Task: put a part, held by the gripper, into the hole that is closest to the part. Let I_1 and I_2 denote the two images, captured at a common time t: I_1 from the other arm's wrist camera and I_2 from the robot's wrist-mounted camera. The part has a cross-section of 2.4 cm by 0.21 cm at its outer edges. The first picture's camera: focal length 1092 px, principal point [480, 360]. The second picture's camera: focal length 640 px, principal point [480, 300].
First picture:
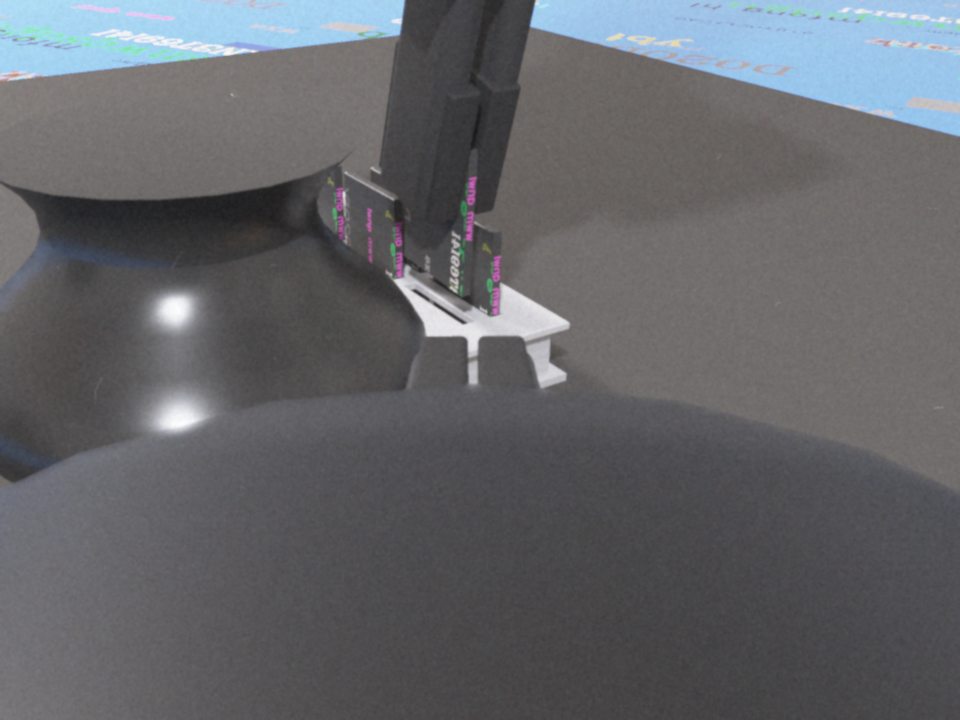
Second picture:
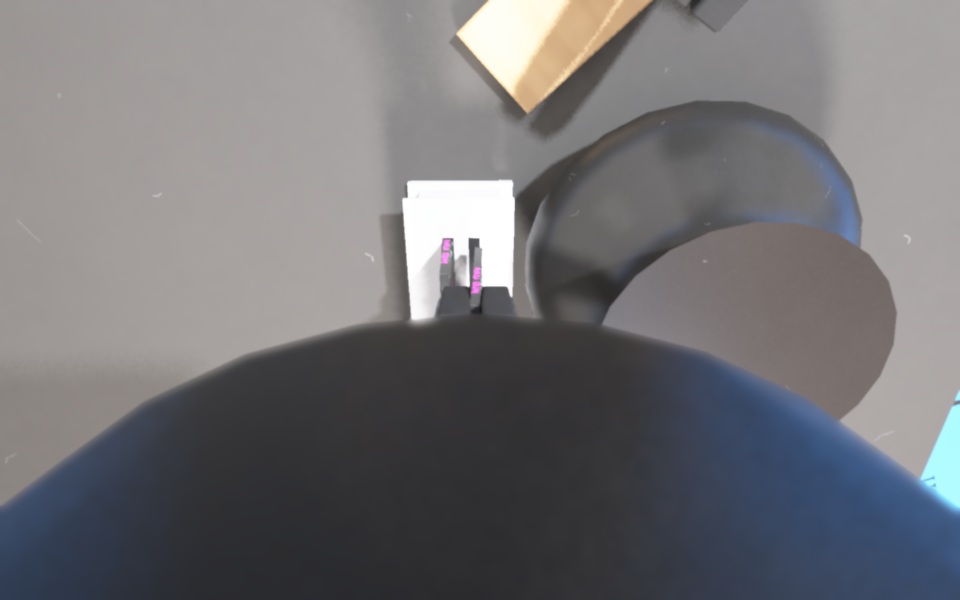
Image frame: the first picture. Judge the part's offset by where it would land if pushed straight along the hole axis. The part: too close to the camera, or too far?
Too close

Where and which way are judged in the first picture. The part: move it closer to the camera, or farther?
Farther

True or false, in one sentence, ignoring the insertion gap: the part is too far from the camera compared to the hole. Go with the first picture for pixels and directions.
False, it is not too far from the camera.

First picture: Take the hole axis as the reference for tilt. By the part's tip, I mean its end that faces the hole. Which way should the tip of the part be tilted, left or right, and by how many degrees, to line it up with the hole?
Right, 2 degrees

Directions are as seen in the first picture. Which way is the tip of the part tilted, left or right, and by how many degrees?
Left, 2 degrees

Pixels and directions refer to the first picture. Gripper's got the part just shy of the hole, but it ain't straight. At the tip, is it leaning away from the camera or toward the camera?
Away

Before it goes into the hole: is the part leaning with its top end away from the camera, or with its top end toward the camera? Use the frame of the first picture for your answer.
toward

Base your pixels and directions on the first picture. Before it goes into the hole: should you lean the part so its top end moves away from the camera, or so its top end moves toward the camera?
away
